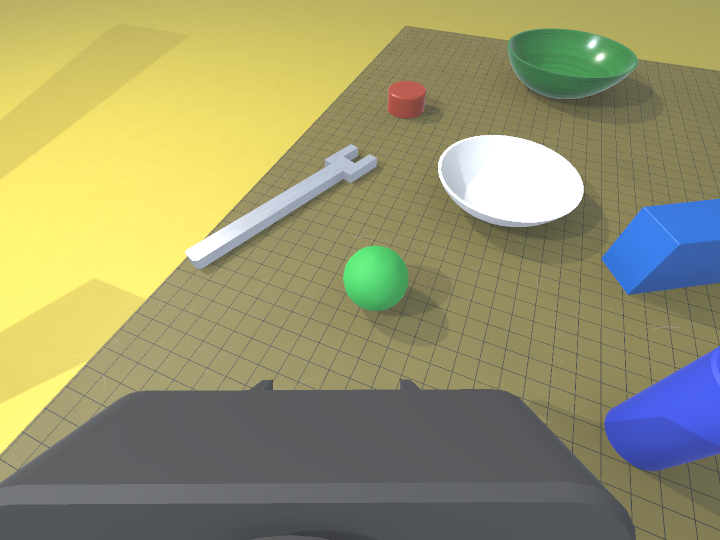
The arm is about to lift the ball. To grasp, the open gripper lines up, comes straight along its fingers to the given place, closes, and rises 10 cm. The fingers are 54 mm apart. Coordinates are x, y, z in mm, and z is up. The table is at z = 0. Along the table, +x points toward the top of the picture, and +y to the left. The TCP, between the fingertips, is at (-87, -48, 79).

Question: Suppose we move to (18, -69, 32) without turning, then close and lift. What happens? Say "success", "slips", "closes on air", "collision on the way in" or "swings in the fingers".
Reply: success
